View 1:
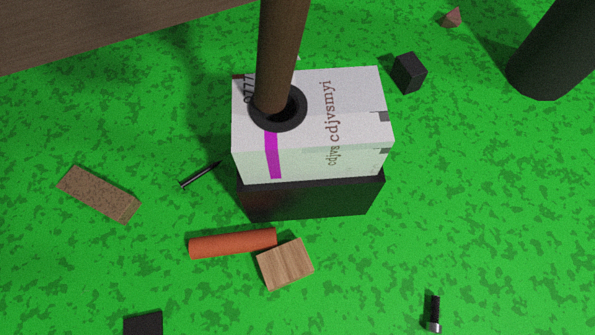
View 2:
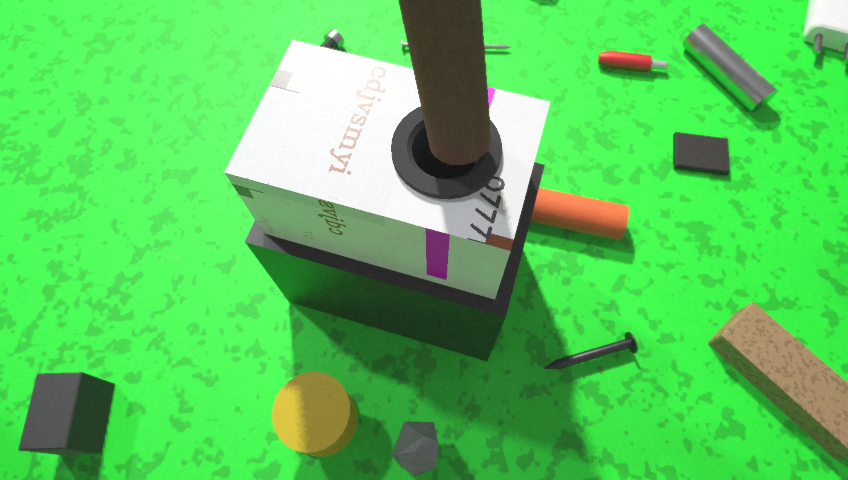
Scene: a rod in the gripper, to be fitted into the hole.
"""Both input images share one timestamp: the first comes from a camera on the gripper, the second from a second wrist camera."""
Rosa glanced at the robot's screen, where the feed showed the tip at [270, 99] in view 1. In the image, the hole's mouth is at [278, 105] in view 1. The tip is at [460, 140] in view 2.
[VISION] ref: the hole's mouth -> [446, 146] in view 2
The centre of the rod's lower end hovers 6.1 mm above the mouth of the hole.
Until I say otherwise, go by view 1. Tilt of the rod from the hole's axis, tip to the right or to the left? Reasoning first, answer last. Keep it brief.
Tip at [270, 99]
50 mm back along its center line: [279, 39]
If it were straight, that would be at [261, 33]
The difference has a component of 17.2 px to the right
At about 2.13 px/mm, that's 17.2 / 2.13 = 8.1 mm
Its rear end leans asin(8.1 / 50) = 9° that way, so its tip points to the left
So: Left
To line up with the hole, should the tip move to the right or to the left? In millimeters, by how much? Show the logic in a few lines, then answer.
Tip at [270, 99], hole at [278, 105]
Gap along the axis ≈ 6.1 mm
Pushed straight in, it lands at [270, 105]
Its miss has a component of 7.2 px to the left
Scale that way ≈ 1.59 px/mm
Offset = 7.2 / 1.59 = 4.5 mm
So: 4.5 mm right
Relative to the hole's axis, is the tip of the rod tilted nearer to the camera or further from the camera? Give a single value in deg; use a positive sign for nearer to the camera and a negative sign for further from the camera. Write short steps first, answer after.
If it were straight, the rod would be seen about 38° from end-on
It's seen about 34° from end-on
Its rear end leans 38 - 34 = 4° nearer to the camera, so its tip points further from the camera
So: -4
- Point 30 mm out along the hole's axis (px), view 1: [274, 71]
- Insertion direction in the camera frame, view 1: [0.00, 0.43, 0.90]
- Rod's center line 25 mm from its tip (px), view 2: [451, 84]
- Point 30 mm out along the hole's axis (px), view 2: [449, 89]
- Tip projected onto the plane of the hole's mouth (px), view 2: [459, 150]
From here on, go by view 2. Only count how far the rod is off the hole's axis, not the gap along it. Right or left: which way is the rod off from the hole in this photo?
It's off to the right.
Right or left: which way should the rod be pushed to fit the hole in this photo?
It should be pushed to the left.
